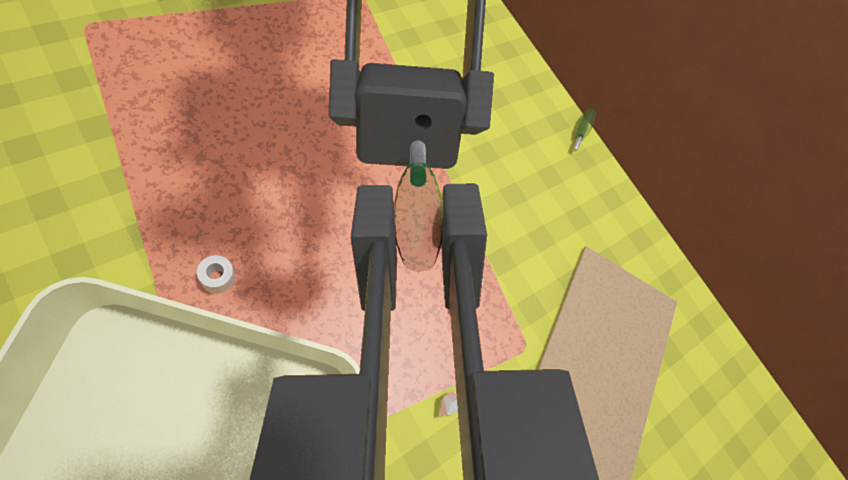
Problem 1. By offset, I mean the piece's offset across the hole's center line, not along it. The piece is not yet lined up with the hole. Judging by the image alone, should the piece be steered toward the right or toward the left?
Toward the right
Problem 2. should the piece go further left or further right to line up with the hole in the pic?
further right
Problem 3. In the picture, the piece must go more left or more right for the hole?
More right
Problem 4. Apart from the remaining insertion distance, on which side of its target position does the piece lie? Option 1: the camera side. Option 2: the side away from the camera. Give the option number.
2
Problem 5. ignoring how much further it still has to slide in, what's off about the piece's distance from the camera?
it's too far
